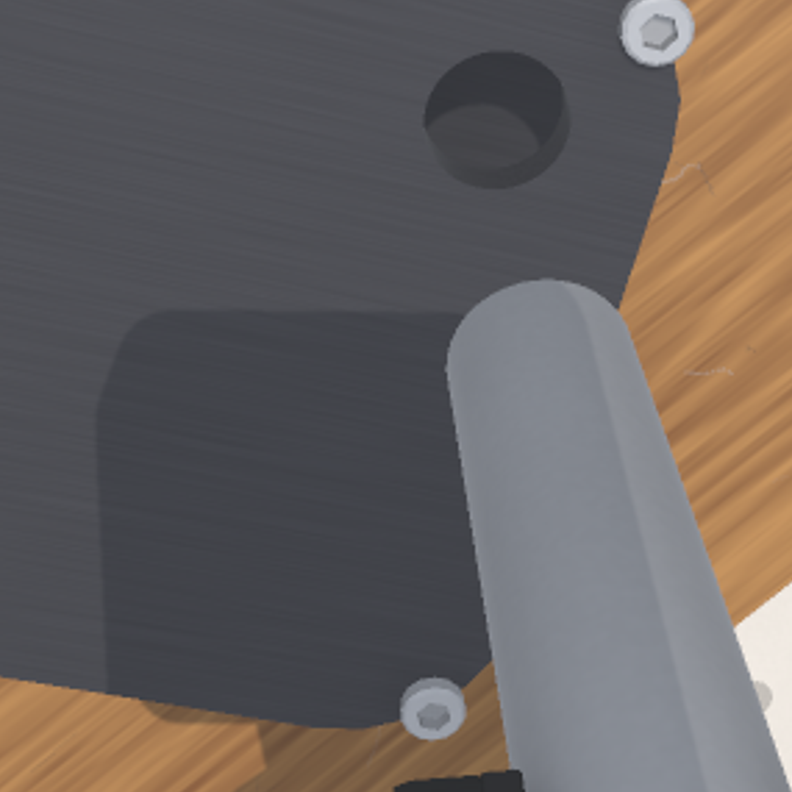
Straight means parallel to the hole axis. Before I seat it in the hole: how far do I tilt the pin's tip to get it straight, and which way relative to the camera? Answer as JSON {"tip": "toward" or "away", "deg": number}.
{"tip": "away", "deg": 2}

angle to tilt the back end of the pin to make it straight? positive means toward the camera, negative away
+2°

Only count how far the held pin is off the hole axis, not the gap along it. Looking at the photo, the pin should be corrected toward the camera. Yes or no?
Yes

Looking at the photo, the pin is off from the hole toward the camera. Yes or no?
No

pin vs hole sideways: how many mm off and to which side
2 mm, left
